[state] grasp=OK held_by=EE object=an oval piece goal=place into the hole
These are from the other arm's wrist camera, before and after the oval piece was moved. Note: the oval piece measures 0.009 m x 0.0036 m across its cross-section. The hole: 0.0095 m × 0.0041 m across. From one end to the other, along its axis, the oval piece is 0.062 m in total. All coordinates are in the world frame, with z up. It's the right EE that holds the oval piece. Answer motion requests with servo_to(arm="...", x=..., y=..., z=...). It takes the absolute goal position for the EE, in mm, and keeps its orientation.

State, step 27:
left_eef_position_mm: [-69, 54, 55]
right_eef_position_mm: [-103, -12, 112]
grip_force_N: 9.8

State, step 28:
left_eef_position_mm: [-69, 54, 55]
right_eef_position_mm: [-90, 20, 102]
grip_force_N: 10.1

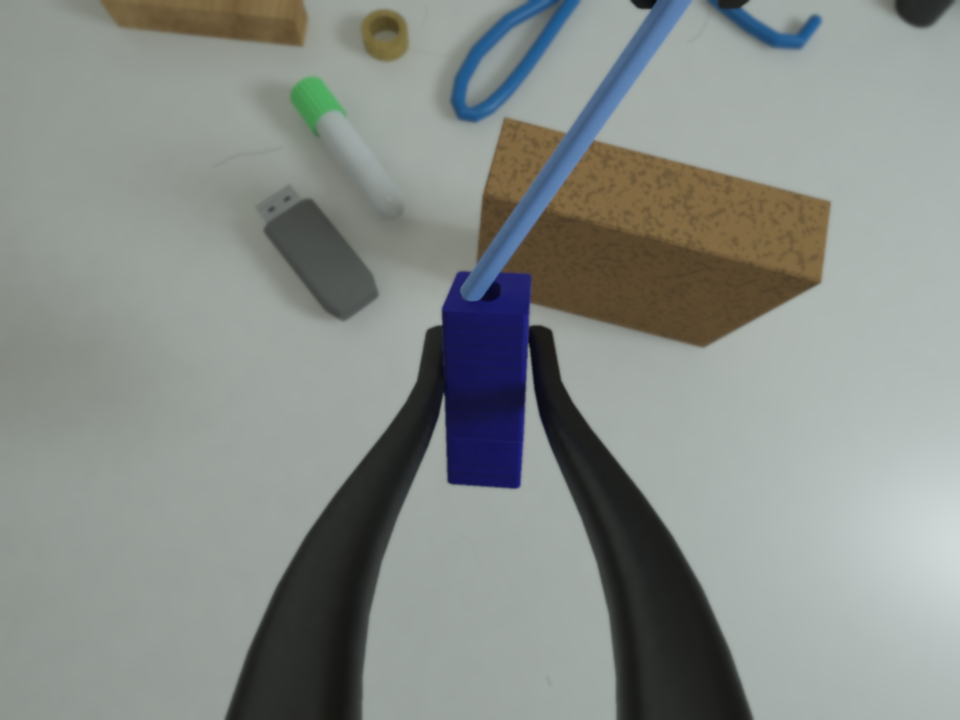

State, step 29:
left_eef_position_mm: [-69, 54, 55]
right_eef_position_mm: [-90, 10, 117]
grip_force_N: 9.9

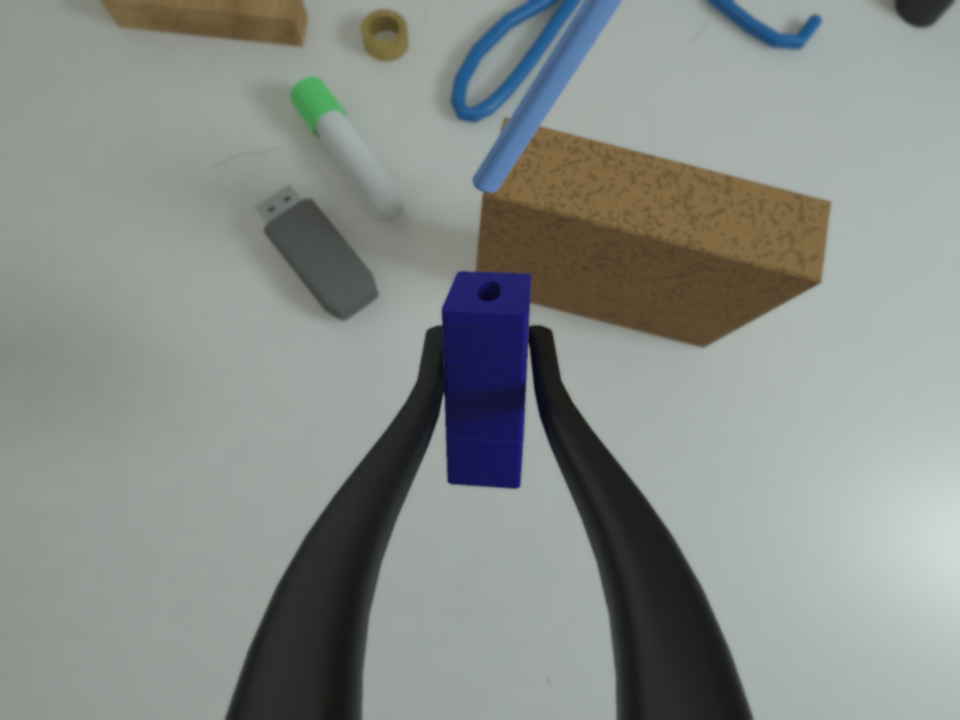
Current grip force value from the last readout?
9.9 N
